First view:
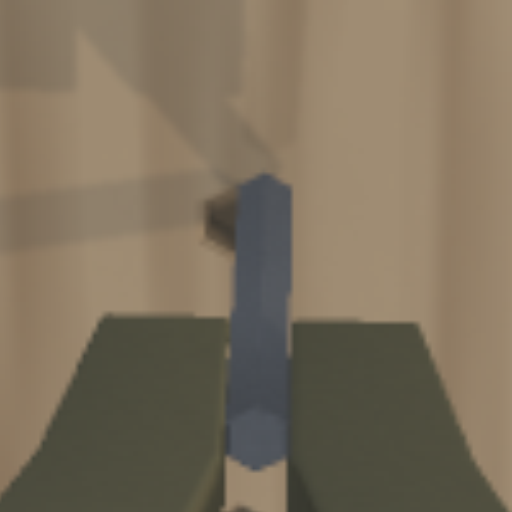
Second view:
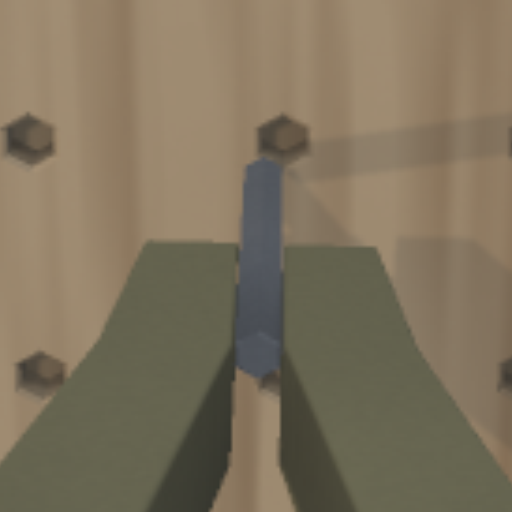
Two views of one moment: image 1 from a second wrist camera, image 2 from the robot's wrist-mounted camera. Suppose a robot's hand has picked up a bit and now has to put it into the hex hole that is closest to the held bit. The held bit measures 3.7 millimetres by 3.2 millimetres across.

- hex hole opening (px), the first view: x=237, y=222
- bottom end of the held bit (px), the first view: x=264, y=199
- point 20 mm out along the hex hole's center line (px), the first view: x=229, y=353
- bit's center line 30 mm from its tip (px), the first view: x=258, y=406
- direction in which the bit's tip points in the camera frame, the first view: [-0.01, -0.38, 0.92]
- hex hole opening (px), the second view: x=284, y=143
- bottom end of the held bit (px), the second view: x=263, y=176
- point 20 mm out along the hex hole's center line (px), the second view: x=283, y=236
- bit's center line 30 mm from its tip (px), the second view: x=258, y=330
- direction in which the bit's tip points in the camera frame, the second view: [-0.01, -0.38, 0.92]
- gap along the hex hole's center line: 2 mm
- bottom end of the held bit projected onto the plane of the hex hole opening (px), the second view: x=263, y=168
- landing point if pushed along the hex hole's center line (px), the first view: x=264, y=188
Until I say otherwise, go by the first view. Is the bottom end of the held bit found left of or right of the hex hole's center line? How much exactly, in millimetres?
right, 2 mm
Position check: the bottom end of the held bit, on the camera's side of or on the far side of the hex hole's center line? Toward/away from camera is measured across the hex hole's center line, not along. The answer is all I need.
camera's side
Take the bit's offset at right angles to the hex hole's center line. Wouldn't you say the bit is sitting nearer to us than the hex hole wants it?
Yes
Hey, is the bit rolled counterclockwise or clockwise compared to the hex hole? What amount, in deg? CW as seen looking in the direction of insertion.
clockwise, 2 deg
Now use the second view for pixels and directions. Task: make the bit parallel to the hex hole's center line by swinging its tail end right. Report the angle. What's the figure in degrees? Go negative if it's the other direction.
0
